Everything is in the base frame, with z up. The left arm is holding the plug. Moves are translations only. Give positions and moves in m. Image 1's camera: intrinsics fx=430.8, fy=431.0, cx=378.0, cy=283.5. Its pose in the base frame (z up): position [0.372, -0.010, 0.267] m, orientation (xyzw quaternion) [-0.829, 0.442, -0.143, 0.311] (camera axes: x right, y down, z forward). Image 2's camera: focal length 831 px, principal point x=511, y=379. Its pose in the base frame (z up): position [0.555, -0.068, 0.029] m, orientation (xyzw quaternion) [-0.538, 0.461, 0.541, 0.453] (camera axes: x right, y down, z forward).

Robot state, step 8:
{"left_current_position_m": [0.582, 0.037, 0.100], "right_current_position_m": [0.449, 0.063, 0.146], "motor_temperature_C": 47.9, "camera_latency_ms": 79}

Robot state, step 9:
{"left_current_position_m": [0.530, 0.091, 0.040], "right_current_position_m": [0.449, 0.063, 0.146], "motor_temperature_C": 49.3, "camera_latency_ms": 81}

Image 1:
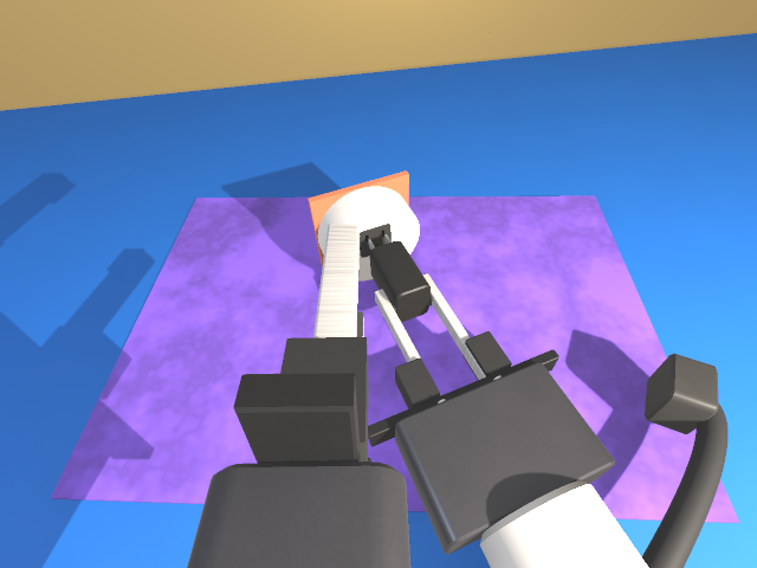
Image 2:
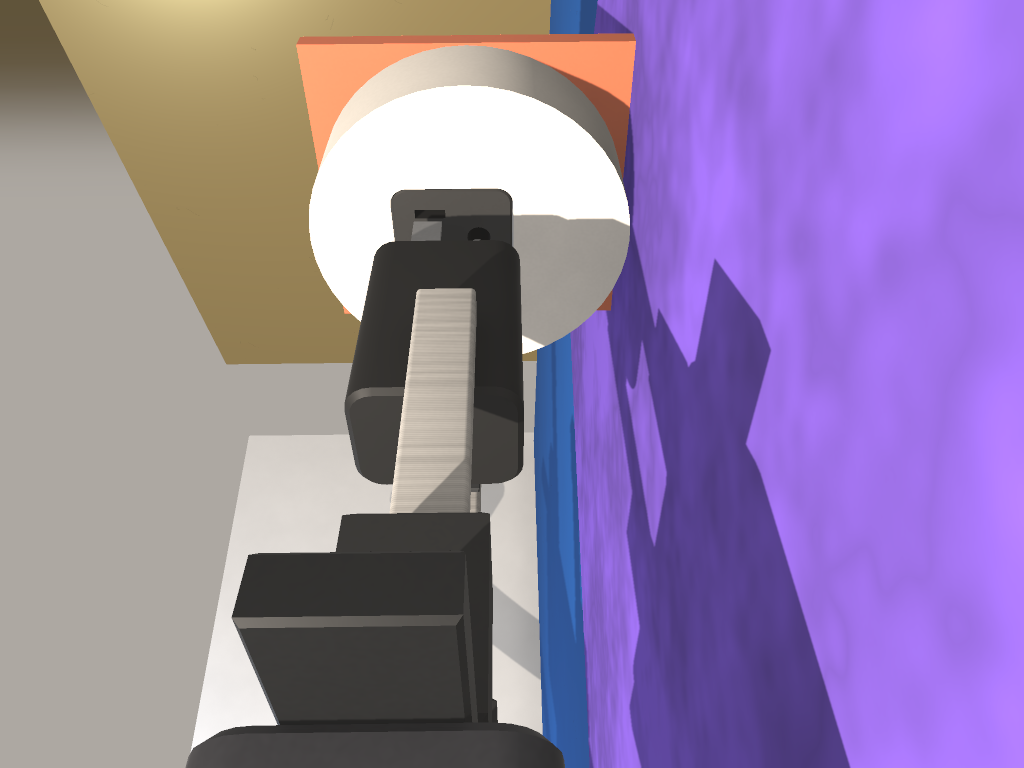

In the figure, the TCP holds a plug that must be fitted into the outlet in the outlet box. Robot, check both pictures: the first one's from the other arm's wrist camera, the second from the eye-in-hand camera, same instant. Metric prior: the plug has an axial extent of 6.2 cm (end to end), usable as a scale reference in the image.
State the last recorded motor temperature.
49.3 C

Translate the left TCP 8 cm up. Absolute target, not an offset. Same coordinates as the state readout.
[0.530, 0.091, 0.120]
